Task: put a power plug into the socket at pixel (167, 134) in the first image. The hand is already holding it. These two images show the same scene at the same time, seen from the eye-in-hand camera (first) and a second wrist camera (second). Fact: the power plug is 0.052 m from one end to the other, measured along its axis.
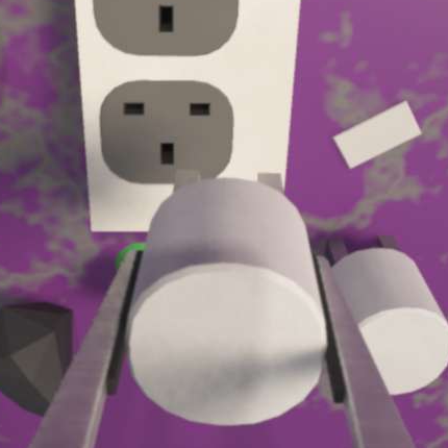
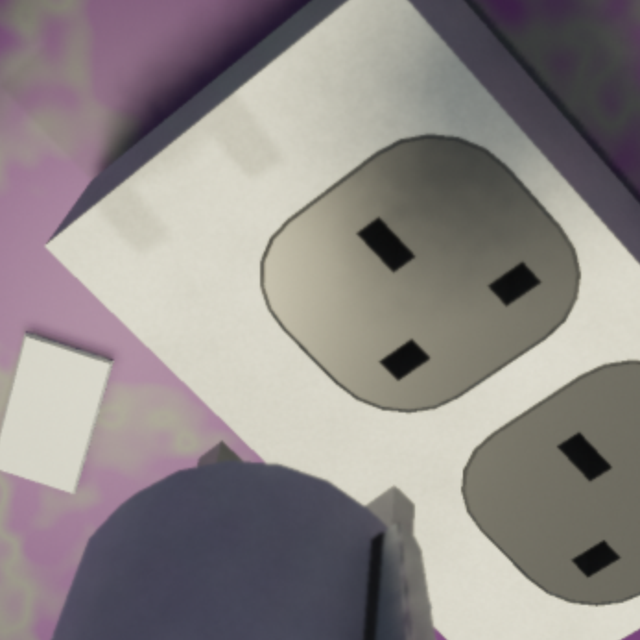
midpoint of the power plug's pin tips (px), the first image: (227, 206)
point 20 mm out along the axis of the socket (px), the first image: (164, 164)
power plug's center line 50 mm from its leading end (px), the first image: (225, 344)
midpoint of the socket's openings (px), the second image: (418, 279)
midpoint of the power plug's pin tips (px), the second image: (273, 504)
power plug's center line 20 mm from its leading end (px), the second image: (252, 614)
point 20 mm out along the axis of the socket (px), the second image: (404, 352)
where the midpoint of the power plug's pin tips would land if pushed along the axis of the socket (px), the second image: (322, 334)
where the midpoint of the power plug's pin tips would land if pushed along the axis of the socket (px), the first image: (220, 139)

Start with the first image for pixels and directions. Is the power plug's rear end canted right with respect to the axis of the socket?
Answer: no

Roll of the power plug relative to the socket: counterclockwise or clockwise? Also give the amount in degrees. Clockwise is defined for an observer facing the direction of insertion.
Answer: 0 degrees

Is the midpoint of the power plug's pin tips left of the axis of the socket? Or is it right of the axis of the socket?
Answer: right

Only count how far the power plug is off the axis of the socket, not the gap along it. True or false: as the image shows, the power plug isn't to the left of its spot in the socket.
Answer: True

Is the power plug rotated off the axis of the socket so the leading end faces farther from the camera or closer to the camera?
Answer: farther

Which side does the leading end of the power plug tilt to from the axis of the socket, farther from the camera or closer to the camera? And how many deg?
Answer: farther, 2 degrees

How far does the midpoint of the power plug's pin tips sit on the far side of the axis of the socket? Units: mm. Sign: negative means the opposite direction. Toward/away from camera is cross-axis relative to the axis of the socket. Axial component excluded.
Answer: 2.3

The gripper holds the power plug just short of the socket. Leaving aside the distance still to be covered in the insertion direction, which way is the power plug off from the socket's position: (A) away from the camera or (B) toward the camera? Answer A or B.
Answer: A
